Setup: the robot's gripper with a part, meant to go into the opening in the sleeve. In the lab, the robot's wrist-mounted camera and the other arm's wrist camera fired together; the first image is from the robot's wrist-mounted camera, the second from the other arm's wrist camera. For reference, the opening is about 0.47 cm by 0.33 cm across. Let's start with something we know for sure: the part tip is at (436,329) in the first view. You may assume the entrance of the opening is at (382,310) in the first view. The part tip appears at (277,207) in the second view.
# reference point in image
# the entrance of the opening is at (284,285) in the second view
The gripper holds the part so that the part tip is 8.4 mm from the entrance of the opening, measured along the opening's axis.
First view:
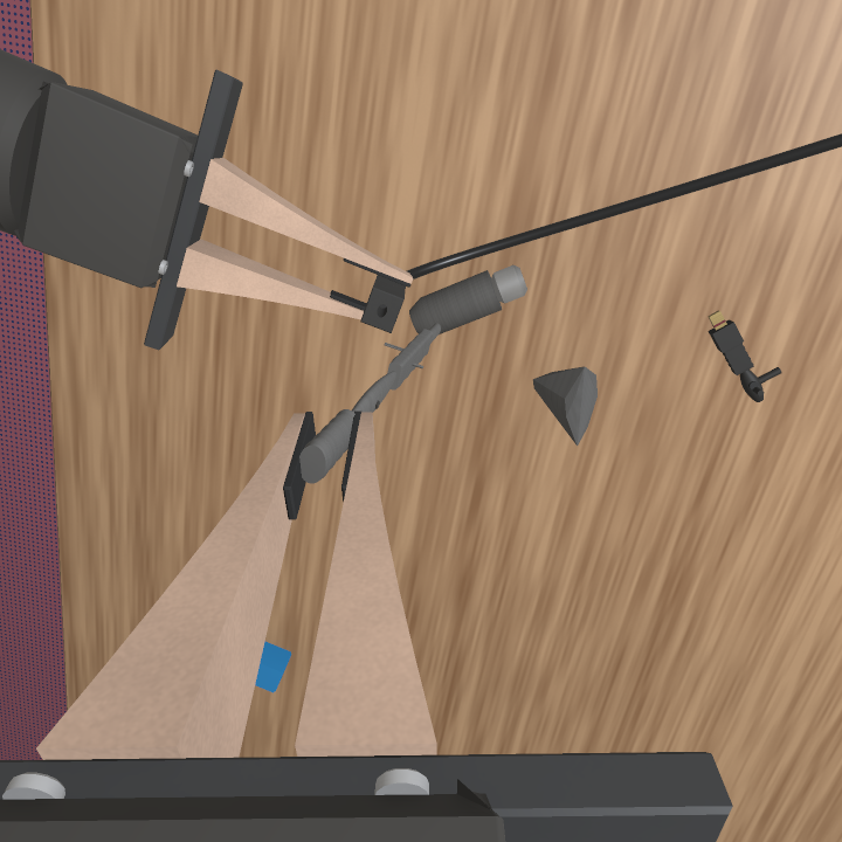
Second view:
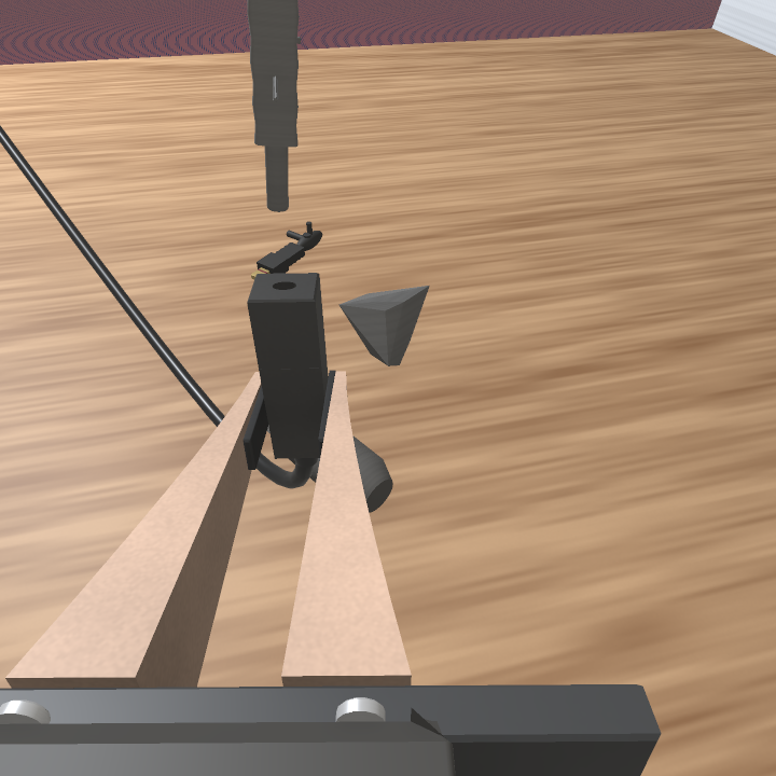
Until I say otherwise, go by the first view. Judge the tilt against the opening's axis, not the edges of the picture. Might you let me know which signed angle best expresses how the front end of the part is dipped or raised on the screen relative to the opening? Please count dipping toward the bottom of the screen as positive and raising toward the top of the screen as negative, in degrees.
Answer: -2°
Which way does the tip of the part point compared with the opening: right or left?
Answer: Right
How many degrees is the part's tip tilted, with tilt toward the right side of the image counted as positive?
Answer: 15°
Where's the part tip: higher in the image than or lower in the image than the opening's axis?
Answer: Lower
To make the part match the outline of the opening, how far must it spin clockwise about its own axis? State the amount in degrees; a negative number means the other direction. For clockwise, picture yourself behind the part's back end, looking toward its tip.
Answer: +7
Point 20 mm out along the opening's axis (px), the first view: (378,324)
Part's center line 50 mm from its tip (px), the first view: (389,380)
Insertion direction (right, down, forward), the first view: [0.00, -0.38, 0.93]
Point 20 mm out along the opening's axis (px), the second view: (271,181)
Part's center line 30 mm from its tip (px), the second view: (274,55)
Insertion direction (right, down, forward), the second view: [0.00, 0.79, 0.62]
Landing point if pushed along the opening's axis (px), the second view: (282,245)
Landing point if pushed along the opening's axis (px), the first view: (435,323)
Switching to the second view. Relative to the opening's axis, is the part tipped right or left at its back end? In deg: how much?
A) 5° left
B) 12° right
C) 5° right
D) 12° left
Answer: C
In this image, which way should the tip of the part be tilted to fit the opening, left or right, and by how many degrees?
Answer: Right, 5 degrees
